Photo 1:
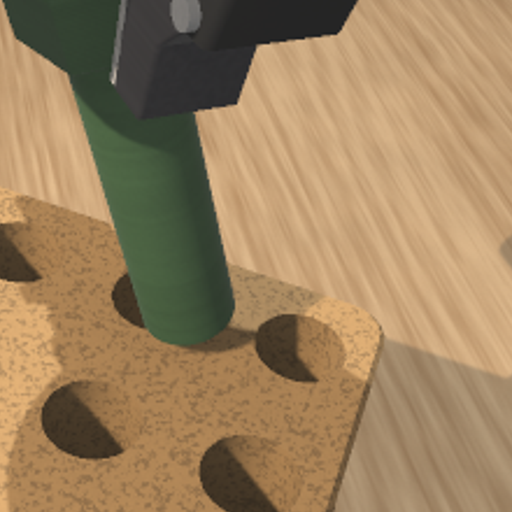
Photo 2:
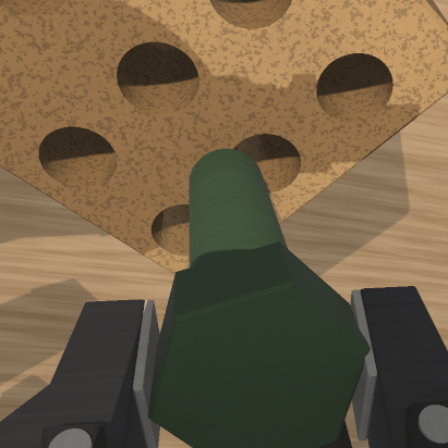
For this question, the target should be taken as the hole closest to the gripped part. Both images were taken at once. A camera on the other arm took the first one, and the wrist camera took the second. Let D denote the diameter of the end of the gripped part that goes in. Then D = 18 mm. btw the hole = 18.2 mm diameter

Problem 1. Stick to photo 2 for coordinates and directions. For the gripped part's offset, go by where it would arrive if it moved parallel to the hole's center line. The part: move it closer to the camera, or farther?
Closer
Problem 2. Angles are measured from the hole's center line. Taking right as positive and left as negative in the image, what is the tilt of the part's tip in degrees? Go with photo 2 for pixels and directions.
-4°
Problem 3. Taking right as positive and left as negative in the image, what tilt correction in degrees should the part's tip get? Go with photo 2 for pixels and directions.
4°
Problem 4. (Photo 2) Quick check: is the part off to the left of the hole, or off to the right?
It's off to the left.
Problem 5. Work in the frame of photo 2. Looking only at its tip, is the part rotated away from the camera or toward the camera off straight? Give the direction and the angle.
Away from the camera, 17°
